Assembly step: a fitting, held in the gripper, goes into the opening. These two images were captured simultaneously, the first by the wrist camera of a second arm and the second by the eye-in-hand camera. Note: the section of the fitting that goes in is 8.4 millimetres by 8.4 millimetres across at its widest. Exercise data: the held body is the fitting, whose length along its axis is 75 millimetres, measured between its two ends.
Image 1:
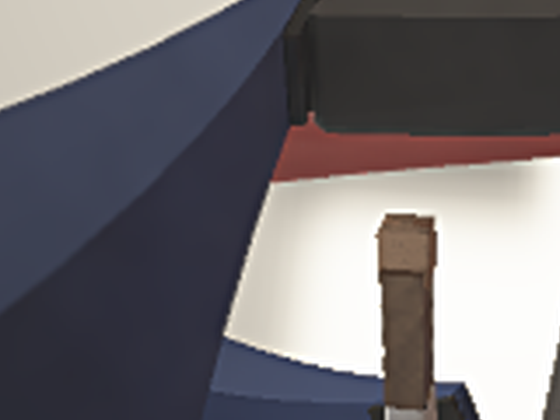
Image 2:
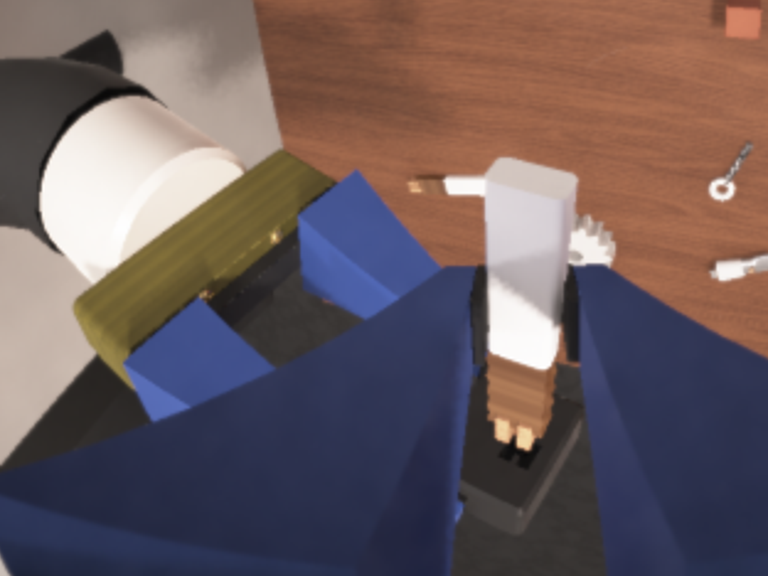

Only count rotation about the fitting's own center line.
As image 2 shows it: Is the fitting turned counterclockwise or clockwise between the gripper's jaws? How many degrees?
Clockwise, 22°
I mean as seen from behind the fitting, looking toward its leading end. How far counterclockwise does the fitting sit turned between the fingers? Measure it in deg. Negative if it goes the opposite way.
-22
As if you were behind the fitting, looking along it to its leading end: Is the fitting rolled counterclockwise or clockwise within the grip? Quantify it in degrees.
Clockwise, 22°
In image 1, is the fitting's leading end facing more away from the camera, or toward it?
Toward
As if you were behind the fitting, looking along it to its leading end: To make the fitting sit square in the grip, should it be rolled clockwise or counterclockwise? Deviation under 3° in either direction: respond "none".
Counterclockwise
